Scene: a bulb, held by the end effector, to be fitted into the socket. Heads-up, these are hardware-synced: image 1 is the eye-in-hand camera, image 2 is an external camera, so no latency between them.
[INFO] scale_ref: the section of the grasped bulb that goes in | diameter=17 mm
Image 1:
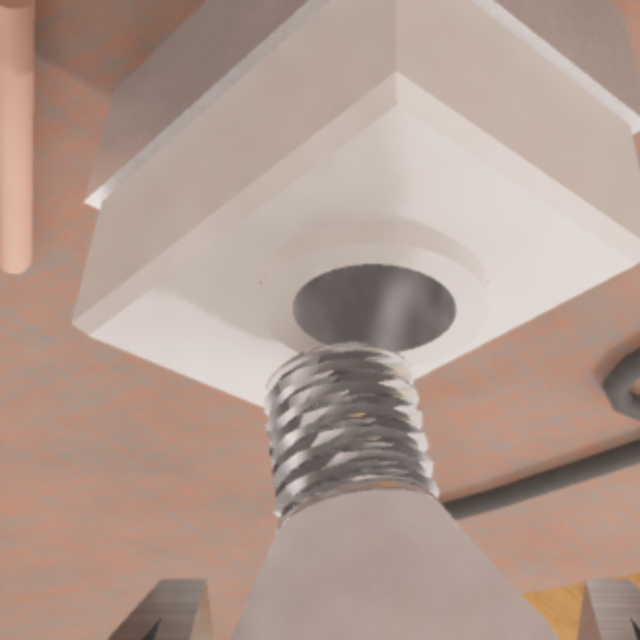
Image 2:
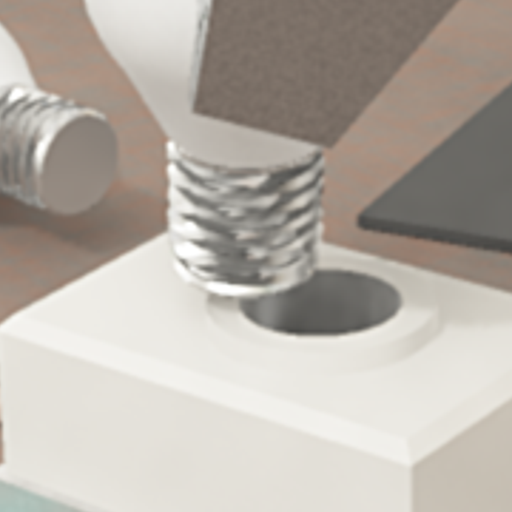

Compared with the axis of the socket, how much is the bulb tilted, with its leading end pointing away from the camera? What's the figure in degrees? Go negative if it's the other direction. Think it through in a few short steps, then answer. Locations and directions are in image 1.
If it were straight, the bulb would be seen about 61° from end-on
It's seen about 59° from end-on
Its back end leans 61 - 59 = 2° closer to the camera, so its leading end points farther from the camera
=> 2

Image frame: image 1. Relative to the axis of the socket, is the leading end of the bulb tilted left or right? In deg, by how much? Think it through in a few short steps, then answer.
Leading end at [338, 380]
20 mm back along its center line: [365, 558]
If it were straight, that would be at [330, 563]
The difference has a component of 34.1 px right
At about 10.23 px/mm, that's 34.1 / 10.23 = 3.3 mm
Its back end leans asin(3.3 / 20) = 9° that way, so its leading end points left
=> 9° left

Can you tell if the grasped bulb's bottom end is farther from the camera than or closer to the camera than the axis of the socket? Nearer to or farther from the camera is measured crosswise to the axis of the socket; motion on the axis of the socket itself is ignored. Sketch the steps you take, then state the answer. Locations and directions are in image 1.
Image 1: leading end at [338, 380], socket at [374, 311]
Image 2: leading end at [244, 258], socket at [320, 302]
Let g be the gap along the axis, d the offset away from image 1's camera, and s the offset to the right in image 1
s ≈ -3.7 mm
In image 1 it looks 7.6 mm out along the axis: 0.84 g + 0.54 d + 0.01 s = 7.6
In image 2 it looks -8.2 mm across the axis (right is positive): -1.0 d + 0.08 s = -8.2
Solving: g = 4.0 mm, d = 7.9 mm
=> farther

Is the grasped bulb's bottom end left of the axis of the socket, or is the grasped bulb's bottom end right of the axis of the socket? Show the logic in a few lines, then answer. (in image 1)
Leading end at [338, 380], socket at [374, 311]
Gap along the axis ≈ 4.0 mm
Pushed straight in, it lands at [339, 349]
Its miss has a component of 33.6 px left
Scale that way ≈ 9.04 px/mm
Offset = 33.6 / 9.04 = 3.7 mm
=> left
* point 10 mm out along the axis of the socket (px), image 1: [373, 395]
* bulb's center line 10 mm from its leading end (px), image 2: [245, 181]
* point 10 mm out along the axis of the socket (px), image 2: [318, 218]
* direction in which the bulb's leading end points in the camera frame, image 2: [0.08, 0.81, 0.58]
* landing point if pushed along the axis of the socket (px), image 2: [245, 291]
